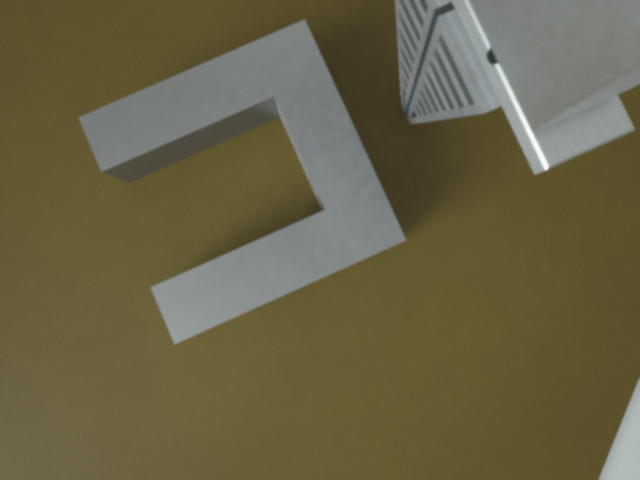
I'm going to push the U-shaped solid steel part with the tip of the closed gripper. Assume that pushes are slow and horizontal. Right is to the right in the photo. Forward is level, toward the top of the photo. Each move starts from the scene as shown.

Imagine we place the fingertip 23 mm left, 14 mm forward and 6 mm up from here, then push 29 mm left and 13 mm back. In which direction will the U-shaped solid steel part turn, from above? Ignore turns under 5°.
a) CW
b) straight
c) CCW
c

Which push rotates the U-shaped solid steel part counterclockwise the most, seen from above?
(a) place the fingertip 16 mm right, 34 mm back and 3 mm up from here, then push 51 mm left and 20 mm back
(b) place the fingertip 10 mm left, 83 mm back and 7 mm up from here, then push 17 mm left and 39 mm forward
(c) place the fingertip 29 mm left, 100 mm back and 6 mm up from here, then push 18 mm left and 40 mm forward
(b)

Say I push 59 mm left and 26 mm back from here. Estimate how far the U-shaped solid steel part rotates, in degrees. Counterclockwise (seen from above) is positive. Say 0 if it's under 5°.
0
